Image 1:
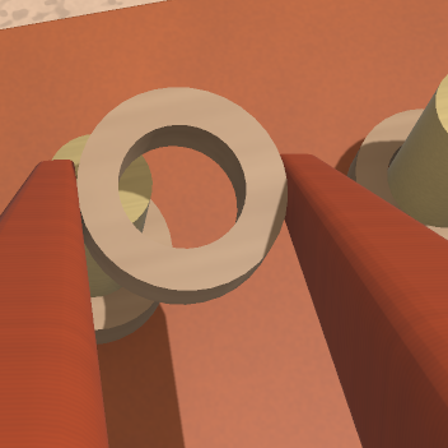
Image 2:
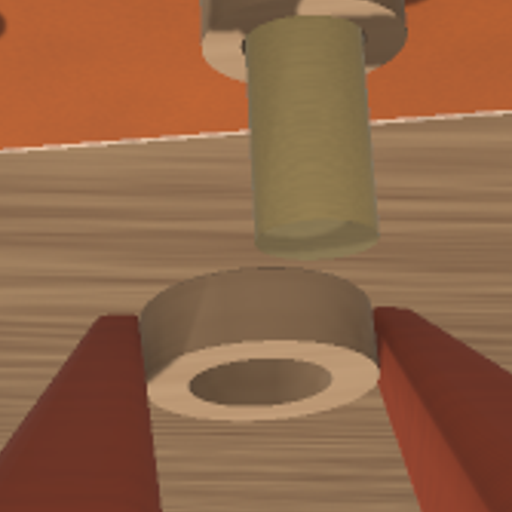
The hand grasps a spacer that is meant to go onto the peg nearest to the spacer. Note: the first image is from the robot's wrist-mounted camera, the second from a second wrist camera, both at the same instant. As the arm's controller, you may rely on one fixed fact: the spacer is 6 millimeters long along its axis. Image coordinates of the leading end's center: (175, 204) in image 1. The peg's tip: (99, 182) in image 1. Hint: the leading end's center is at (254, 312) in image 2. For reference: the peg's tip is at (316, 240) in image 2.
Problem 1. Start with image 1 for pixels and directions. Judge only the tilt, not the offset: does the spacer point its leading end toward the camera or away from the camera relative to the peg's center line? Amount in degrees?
6° away

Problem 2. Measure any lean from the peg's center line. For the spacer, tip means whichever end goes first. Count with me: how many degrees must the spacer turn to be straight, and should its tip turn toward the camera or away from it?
6 degrees, toward the camera.

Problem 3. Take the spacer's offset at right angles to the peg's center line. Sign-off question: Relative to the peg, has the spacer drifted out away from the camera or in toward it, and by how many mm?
In toward the camera, 4.3 mm
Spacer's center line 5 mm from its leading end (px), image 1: (180, 189)
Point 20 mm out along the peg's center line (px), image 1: (111, 99)
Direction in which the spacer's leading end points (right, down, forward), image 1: [0.02, 0.42, 0.91]
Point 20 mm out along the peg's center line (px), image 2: (331, 456)
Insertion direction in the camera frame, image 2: [0.00, -0.92, 0.39]
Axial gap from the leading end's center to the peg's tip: 8.7 mm
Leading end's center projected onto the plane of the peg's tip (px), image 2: (249, 218)
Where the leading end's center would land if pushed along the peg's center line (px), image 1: (166, 235)

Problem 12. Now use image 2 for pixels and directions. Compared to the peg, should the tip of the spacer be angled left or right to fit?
Right.
